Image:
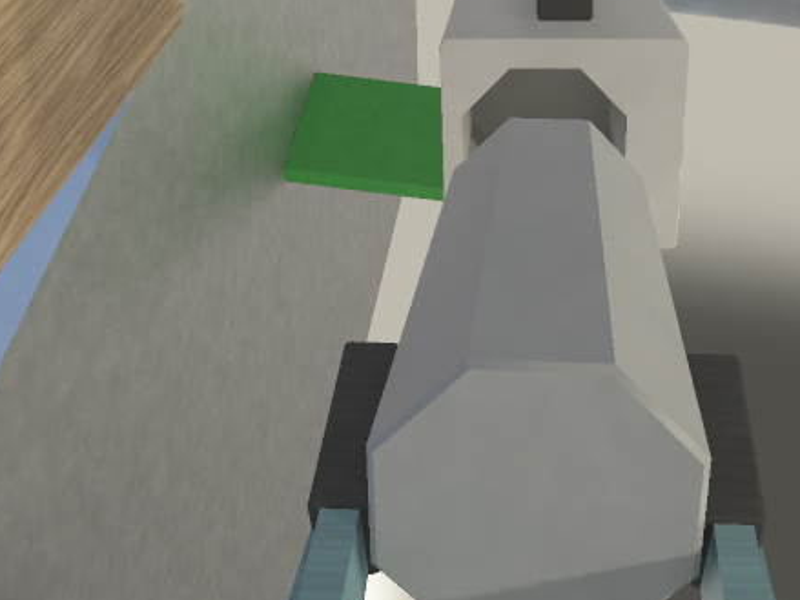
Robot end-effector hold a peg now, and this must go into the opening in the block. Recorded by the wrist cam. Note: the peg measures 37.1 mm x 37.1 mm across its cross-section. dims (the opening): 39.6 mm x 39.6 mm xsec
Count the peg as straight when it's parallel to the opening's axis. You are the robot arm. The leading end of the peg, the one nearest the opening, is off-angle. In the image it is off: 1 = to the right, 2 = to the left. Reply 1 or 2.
1
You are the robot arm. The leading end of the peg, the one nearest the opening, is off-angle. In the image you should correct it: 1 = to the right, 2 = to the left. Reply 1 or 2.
2
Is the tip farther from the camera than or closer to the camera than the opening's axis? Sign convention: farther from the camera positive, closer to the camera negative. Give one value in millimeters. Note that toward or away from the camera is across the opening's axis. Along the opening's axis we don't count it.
-3.2
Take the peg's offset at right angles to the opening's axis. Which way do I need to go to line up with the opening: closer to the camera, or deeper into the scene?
Deeper into the scene.
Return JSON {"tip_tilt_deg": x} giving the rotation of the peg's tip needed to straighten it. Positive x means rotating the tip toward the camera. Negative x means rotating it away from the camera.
{"tip_tilt_deg": 2.4}
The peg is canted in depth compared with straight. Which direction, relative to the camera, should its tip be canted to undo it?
Toward the camera
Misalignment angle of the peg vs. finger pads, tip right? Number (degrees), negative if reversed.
0.0
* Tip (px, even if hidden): (546, 209)
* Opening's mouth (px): (544, 149)
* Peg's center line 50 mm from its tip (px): (542, 309)
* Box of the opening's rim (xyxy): [462, 68, 626, 225]
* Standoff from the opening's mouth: 49.2 mm
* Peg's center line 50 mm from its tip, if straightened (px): (552, 321)
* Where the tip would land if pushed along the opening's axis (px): (542, 136)
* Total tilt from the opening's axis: 2.8 degrees
